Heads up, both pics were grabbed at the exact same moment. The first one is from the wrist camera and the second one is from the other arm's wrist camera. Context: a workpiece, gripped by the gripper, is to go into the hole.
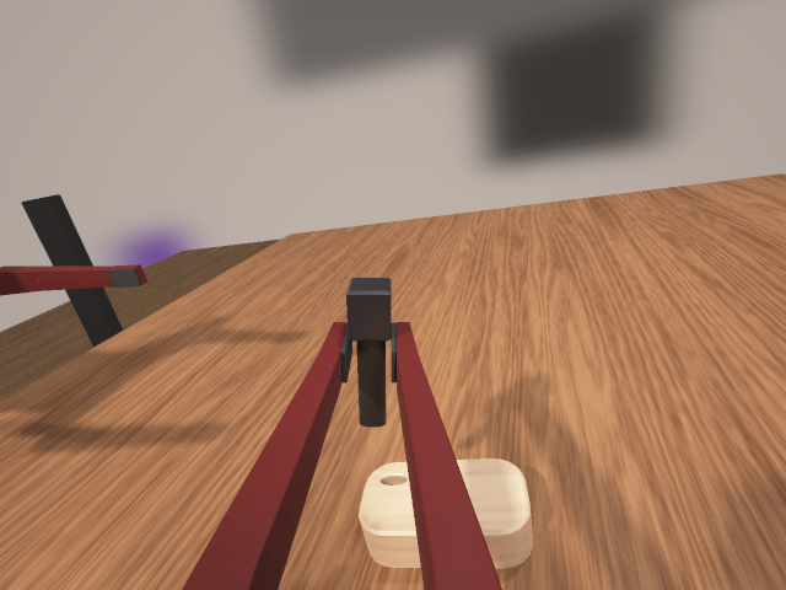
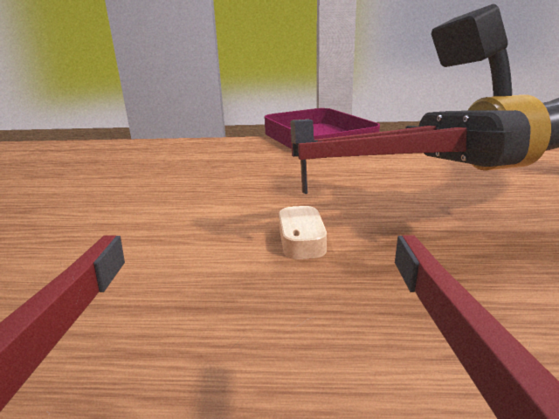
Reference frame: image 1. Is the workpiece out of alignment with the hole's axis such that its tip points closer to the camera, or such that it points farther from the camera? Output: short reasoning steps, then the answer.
If it were straight, the workpiece would be seen about 53° from end-on
It's seen about 51° from end-on
Its top leans 53 - 51 = 2° closer to the camera, so its tip points farther from the camera
Final answer: Farther
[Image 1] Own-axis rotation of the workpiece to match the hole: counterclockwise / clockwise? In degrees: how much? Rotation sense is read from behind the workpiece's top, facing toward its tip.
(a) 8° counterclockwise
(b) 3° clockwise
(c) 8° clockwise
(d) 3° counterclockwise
c
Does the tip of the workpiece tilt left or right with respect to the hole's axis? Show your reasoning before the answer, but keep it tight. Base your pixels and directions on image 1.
Tip at [372, 424]
50 mm back along its center line: [370, 298]
If it were straight, that would be at [342, 300]
The difference has a component of 27.3 px right
At about 3.12 px/mm, that's 27.3 / 3.12 = 8.8 mm
Its top leans asin(8.8 / 50) = 10° that way, so its tip points left
Final answer: Left
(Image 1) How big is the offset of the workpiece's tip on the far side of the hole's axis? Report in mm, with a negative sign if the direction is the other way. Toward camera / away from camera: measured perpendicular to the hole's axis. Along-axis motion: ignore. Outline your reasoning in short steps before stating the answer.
Image 1: tip at [372, 424], hole at [393, 479]
Image 2: tip at [304, 192], hole at [295, 232]
Let g be the gap along the axis, d the offset away from image 1's camera, and s the offset to the right in image 1
s ≈ -2.8 mm
In image 1 it looks 19.7 mm out along the axis: 0.72 g + 0.7 d + 0.01 s = 19.7
In image 2 it looks 30.3 mm out along the axis: 0.88 g - 0.2 d + 0.42 s = 30.3
Solving: g = 34.2 mm, d = -7.0 mm
Final answer: -7.0
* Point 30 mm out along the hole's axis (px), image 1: [379, 420]
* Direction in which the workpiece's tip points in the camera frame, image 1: [0.00, 0.92, 0.38]
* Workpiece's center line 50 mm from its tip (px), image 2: [301, 126]
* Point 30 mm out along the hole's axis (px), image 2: [295, 198]
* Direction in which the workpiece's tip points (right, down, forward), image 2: [0.06, 0.97, 0.25]
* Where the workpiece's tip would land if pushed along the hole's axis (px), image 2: [305, 232]
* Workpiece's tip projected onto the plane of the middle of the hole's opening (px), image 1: [389, 494]
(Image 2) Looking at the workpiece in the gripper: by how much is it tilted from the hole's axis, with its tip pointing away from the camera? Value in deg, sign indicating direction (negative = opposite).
-10
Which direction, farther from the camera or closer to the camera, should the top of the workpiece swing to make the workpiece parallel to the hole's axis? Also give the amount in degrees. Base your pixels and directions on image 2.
Closer, 10°
